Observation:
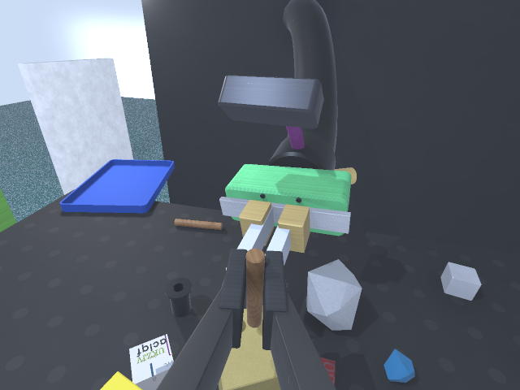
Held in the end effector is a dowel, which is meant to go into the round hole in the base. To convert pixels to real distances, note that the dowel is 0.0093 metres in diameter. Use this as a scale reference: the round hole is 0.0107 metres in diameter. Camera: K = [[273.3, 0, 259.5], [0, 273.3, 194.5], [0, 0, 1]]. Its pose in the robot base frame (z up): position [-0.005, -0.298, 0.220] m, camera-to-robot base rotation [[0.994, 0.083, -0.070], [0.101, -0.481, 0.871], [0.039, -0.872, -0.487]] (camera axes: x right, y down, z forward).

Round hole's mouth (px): (237, 325)
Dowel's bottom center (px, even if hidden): (254, 321)
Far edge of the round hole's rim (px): (238, 318)
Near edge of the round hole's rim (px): (237, 333)
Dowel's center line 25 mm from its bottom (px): (254, 298)
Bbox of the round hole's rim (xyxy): [229, 318, 246, 333]
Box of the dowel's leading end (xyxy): [248, 314, 260, 327]
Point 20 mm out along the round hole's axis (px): (237, 305)
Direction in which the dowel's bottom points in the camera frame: [-0.02, 0.79, 0.61]
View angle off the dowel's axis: 27.5°
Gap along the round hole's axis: 10.1 mm
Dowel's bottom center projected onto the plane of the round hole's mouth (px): (253, 331)
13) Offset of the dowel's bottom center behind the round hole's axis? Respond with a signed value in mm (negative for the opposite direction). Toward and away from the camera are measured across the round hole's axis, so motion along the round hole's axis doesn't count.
-3.8
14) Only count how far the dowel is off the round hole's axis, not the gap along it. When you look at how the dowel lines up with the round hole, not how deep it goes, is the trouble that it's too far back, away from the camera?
No
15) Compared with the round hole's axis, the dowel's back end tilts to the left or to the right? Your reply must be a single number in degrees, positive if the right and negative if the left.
-1.2
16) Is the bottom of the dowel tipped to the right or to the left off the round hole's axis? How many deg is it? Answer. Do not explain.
1.2° right
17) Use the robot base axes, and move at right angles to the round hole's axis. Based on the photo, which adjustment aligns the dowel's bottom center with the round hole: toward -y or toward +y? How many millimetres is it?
2.4 mm +y
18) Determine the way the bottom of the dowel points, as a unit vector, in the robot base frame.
[0.00, 0.15, -0.99]
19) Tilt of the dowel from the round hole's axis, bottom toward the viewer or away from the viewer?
Away
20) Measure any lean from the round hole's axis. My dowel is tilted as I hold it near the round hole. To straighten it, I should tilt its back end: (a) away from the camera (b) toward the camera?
a
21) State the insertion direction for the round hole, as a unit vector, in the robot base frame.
[0.00, 0.00, -1.00]
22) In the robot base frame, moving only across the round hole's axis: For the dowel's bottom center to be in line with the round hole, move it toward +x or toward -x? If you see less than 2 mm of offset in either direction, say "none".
-x
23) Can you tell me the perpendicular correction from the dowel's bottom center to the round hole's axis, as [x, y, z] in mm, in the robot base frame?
[-10.9, 2.4, 0.0]
